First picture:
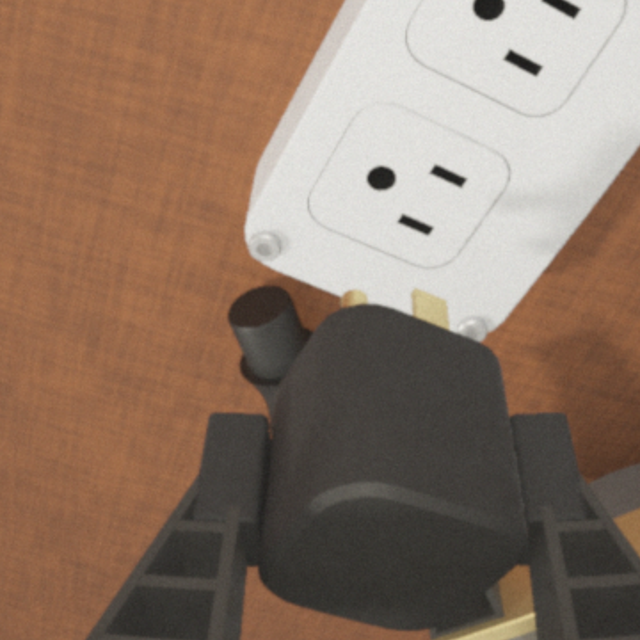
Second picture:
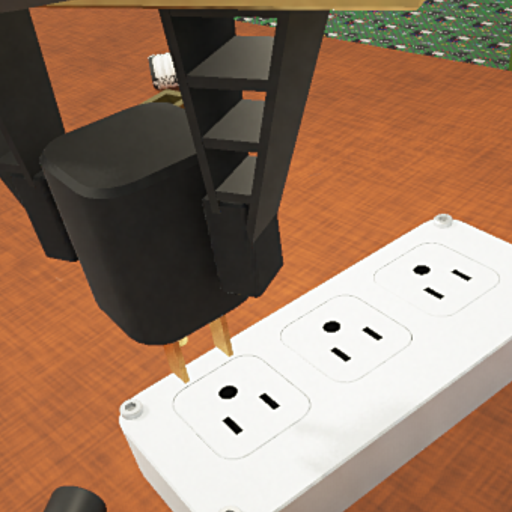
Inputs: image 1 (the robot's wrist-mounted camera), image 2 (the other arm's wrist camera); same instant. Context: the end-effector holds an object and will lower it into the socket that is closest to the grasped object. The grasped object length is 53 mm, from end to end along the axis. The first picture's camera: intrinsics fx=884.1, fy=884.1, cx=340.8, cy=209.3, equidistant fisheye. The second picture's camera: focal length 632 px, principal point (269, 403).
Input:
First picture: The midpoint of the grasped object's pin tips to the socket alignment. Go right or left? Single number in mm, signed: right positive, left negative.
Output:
+5
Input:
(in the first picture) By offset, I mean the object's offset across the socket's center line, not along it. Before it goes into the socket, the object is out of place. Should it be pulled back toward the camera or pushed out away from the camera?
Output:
Pulled back
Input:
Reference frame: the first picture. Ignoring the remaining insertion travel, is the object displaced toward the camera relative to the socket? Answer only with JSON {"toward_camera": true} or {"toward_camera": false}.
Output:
{"toward_camera": false}
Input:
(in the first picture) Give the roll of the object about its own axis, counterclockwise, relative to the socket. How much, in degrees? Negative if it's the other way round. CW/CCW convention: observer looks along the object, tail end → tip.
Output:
0
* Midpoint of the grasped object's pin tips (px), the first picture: (384, 310)
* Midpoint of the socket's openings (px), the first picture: (408, 190)
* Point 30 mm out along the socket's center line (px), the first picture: (416, 290)
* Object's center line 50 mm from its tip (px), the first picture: (391, 551)
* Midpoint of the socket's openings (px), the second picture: (240, 403)
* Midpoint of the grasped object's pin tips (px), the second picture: (191, 353)
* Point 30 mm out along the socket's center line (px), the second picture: (221, 320)
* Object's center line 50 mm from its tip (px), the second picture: (136, 158)
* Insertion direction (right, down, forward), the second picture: [0.12, 0.67, 0.73]
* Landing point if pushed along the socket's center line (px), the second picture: (210, 420)
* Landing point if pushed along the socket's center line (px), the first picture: (382, 226)
